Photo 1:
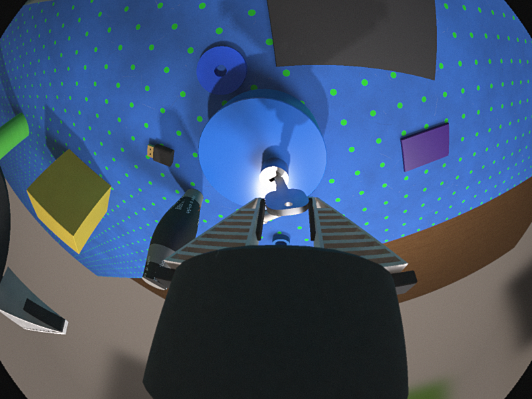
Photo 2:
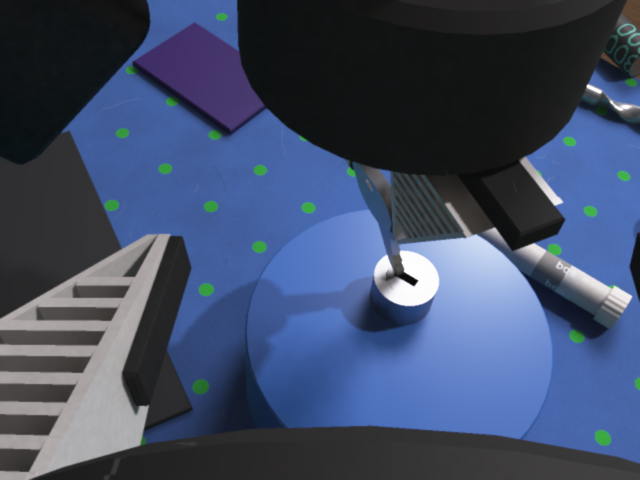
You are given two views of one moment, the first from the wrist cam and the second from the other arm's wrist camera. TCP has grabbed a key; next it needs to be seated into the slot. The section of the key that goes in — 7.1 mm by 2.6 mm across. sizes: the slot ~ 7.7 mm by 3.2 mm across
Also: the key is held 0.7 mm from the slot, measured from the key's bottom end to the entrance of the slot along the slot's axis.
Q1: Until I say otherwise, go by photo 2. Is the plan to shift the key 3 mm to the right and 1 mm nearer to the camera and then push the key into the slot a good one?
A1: No. Swing the key's tail end 18° to the right, pivoting on its tip. Turn it 30° anticlockwise, as seen from its tail end. Then make that move, and slide it straight in.
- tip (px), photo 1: [277, 177]
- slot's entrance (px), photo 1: [273, 178]
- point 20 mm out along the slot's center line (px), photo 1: [271, 197]
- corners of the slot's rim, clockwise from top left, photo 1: [268, 179], [277, 174], [279, 178], [270, 182]
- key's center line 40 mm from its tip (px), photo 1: [288, 205]
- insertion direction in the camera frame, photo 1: [0.09, -0.67, 0.74]
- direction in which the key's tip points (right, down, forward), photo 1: [-0.09, -0.46, 0.88]
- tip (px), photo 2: [399, 271]
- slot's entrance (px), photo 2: [406, 277]
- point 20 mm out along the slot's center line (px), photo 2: [417, 241]
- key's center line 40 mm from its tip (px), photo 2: [375, 185]
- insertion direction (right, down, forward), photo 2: [-0.06, 0.58, 0.81]
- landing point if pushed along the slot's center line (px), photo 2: [398, 273]
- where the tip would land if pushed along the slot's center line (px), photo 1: [277, 177]
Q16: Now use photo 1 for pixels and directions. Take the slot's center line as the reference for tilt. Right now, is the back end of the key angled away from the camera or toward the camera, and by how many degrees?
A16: Toward the camera, 16 degrees
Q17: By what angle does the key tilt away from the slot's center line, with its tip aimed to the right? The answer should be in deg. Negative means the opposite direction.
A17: -9
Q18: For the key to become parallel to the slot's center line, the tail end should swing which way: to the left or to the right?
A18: left
